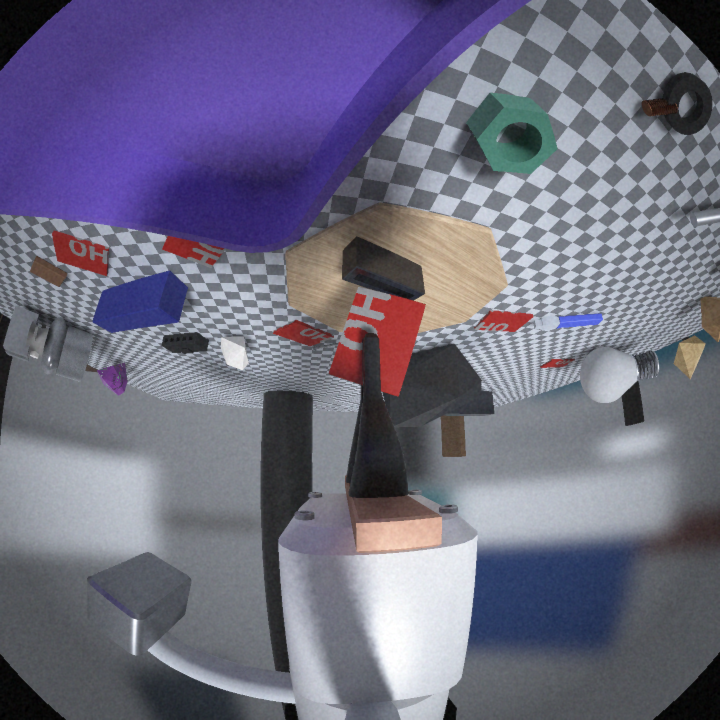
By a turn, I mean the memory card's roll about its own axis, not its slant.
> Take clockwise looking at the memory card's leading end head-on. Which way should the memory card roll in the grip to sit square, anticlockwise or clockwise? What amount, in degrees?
Anticlockwise, 10°

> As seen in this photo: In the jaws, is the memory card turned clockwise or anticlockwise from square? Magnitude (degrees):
Anticlockwise, 10°

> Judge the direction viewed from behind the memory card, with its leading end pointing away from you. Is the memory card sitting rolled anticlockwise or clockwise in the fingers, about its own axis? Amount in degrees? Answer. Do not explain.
Anticlockwise, 10°
